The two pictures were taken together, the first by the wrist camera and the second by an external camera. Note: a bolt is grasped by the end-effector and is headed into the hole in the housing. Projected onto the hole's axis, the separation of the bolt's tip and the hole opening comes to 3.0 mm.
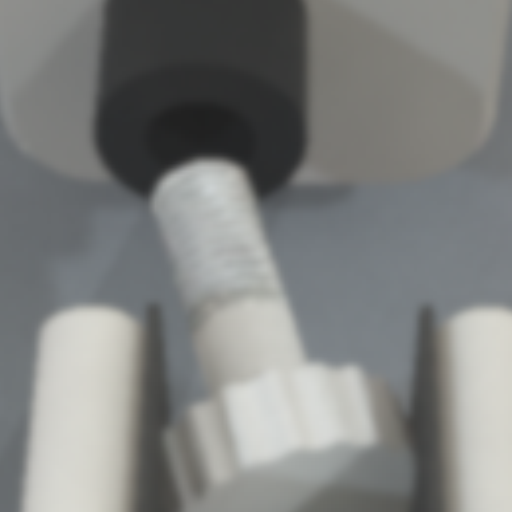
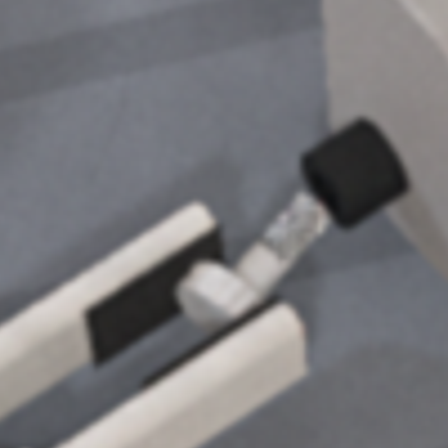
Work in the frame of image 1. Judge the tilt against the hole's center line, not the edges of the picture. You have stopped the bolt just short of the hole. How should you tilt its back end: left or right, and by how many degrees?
Left, 16°
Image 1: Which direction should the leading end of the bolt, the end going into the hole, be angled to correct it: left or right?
right
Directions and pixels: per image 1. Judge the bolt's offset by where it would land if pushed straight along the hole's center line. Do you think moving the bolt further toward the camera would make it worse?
No
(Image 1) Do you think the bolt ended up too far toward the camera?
No
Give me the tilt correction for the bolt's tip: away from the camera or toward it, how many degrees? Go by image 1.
Away from the camera, 2°
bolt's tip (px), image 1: [199, 192]
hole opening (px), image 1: [200, 140]
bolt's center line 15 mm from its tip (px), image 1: [246, 342]
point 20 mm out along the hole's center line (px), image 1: [192, 341]
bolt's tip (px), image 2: [313, 208]
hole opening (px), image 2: [325, 192]
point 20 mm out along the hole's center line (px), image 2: [241, 247]
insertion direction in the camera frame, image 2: [0.80, -0.55, 0.23]
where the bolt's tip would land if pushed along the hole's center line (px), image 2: [325, 200]
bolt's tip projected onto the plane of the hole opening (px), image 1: [200, 164]
